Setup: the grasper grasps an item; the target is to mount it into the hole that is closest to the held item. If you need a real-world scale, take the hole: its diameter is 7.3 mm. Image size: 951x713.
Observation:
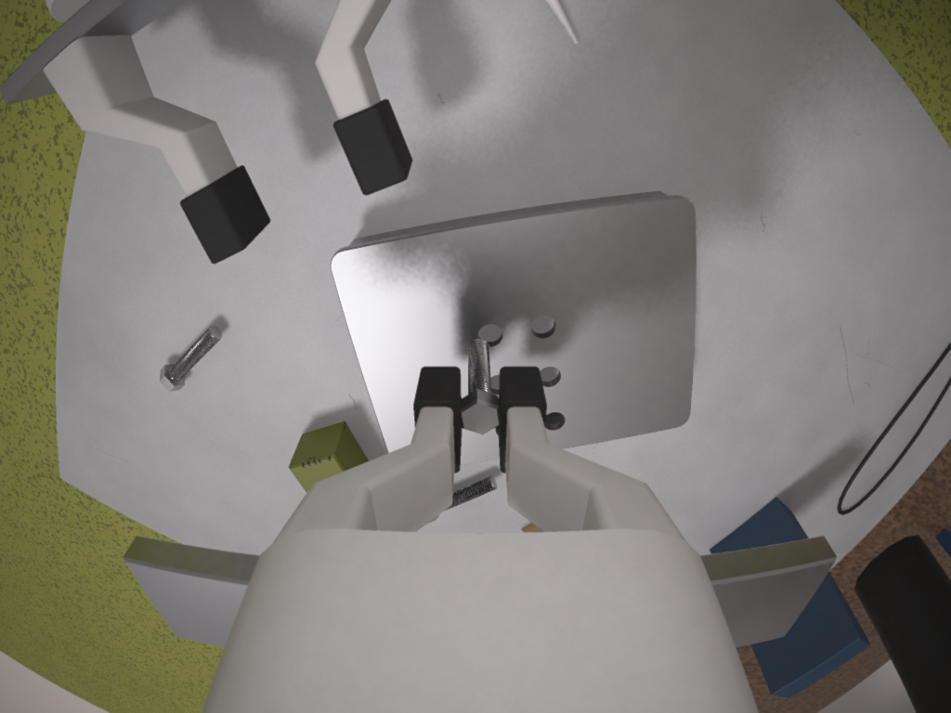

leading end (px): [478, 347]
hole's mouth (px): [490, 335]
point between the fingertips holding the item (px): [480, 401]
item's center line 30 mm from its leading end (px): [480, 410]
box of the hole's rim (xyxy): [477, 324, 503, 346]
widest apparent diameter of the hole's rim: 25 px
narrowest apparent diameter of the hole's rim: 23 px
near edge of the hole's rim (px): [489, 324]
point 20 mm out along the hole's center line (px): [494, 370]
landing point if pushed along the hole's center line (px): [478, 345]
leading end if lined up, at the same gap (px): [490, 337]
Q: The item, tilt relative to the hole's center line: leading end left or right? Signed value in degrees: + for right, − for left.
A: 1
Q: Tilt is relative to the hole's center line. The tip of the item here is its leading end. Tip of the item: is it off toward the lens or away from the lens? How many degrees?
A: Toward the lens, 3°
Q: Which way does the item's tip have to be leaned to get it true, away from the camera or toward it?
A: Away
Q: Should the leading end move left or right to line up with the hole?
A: right
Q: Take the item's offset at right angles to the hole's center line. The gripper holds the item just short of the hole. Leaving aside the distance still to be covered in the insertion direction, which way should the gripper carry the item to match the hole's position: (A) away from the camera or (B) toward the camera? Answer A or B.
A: B
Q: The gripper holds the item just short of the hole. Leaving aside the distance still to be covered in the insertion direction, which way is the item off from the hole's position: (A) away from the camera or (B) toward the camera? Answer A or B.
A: A
